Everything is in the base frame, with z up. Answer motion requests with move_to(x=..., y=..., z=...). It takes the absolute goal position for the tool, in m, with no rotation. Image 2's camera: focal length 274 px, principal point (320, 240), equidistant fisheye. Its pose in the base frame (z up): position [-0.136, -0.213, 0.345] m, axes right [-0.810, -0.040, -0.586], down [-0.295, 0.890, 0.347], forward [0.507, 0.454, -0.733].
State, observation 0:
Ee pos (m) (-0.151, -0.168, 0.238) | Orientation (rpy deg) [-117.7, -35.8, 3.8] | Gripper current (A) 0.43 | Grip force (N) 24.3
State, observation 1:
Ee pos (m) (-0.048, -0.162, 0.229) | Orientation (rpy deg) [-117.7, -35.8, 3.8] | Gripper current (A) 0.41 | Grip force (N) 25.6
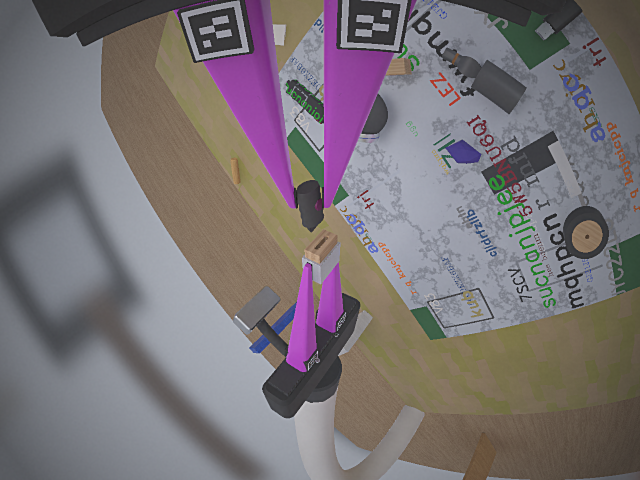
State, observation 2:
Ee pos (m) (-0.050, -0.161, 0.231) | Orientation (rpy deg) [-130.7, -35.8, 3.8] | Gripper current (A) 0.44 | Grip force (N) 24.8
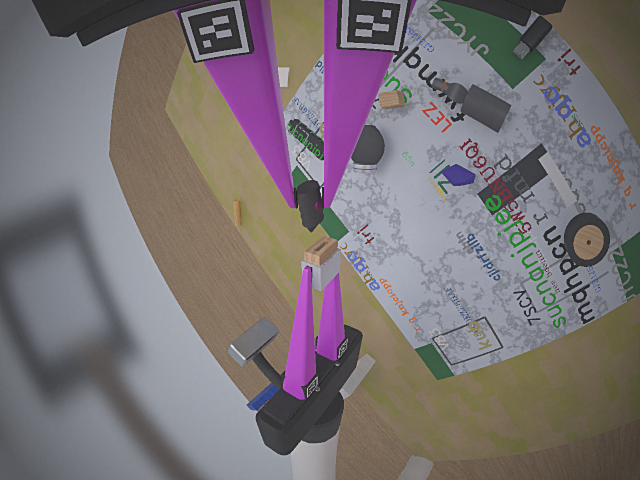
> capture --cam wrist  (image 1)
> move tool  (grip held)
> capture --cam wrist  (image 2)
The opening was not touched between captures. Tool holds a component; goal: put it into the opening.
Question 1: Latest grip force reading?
24.8 N
